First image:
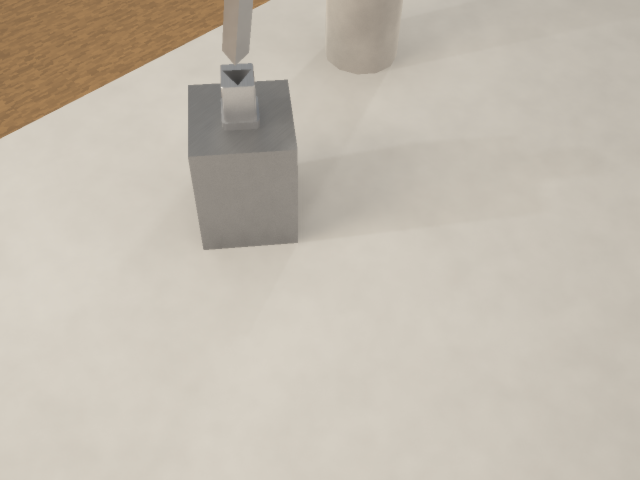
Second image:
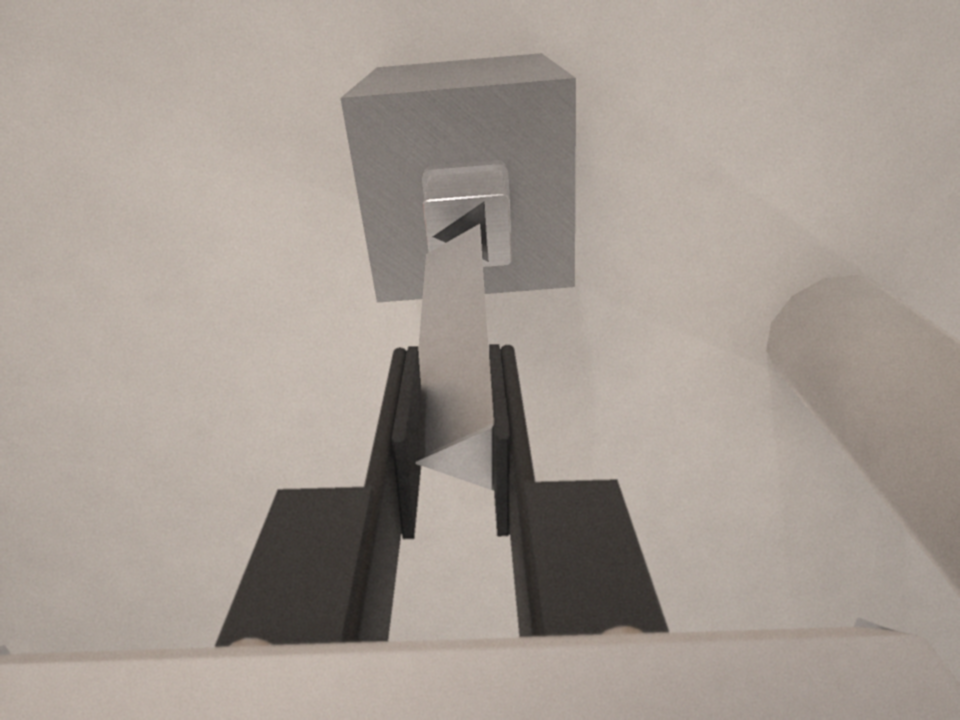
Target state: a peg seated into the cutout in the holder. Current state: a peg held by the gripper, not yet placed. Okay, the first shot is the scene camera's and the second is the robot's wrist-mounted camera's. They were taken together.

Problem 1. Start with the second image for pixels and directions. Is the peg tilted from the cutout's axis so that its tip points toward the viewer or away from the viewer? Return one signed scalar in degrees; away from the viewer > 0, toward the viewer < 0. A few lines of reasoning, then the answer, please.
If it were straight, the peg would be seen about 21° from end-on
It's seen about 28° from end-on
Its back end leans 28 - 21 = 7° away from the viewer, so its tip points toward the viewer
Answer: -7
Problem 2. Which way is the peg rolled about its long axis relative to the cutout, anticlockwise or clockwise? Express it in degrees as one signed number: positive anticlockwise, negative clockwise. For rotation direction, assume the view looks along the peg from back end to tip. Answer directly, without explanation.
-3
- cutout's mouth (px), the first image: (237, 75)
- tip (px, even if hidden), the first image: (235, 56)
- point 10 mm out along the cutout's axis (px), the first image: (236, 63)
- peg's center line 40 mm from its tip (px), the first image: (238, 5)
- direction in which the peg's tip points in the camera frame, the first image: [-0.14, 0.64, 0.75]
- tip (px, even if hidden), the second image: (462, 252)
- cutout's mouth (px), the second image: (468, 233)
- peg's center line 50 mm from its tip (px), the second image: (463, 352)
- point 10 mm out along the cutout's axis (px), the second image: (468, 244)
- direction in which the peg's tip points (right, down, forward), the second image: [-0.03, -0.61, 0.79]
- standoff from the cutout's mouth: 17.0 mm
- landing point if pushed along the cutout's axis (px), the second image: (462, 233)
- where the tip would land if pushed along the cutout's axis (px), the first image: (237, 76)
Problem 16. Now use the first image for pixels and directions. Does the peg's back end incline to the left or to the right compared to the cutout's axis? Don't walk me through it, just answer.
right
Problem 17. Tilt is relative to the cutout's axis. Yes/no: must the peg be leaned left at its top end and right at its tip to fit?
yes
